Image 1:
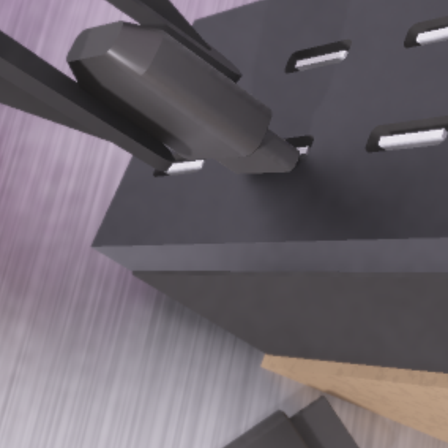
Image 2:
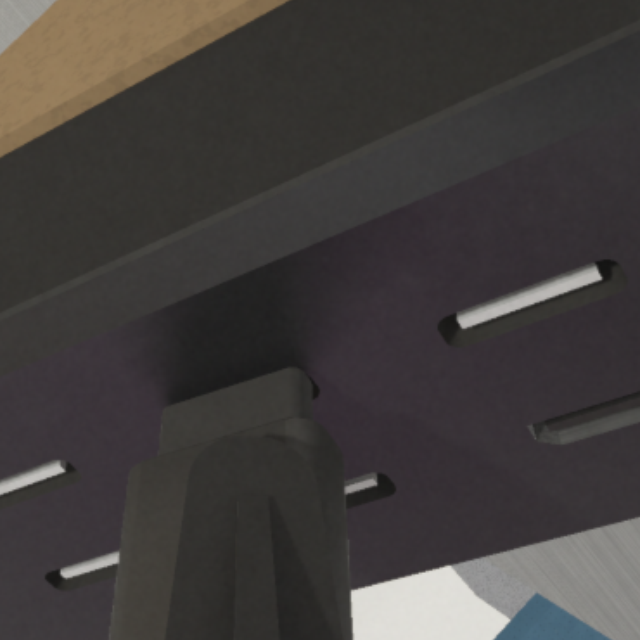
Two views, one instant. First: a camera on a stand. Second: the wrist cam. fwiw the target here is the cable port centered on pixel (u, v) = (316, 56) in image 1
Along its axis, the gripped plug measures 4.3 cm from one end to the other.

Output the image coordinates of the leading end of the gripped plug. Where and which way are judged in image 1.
(267, 162)
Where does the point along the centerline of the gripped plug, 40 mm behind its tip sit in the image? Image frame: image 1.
(107, 50)
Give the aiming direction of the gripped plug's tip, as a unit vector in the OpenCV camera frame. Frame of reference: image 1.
[0.73, 0.54, 0.42]
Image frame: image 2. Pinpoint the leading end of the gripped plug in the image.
(235, 397)
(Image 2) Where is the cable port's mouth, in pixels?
(322, 502)
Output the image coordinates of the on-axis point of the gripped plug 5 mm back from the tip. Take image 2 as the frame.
(234, 429)
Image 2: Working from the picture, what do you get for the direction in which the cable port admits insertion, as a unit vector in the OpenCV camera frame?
[0.13, -0.66, 0.74]
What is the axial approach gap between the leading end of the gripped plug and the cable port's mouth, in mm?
1.1 mm
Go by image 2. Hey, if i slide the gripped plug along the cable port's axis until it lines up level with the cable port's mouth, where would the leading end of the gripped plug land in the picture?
(235, 391)
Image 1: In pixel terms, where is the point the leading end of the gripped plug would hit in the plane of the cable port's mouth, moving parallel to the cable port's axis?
(271, 165)
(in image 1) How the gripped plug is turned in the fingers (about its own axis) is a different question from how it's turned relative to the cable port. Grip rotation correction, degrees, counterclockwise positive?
-31°
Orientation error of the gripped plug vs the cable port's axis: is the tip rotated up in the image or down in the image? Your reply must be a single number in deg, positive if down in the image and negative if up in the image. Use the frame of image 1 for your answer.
1
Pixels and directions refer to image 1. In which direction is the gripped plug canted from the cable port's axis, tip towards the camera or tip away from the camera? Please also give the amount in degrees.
away, 1°
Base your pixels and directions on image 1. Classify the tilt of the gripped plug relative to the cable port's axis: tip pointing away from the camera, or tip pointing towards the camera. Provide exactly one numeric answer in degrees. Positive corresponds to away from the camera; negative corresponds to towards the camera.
1
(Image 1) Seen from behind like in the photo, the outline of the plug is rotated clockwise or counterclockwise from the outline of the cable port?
clockwise
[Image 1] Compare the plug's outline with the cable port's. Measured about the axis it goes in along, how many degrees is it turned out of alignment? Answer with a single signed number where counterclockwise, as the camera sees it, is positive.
-2 degrees
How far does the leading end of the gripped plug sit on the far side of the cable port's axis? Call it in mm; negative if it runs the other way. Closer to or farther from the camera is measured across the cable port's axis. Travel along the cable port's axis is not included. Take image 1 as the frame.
-10.0
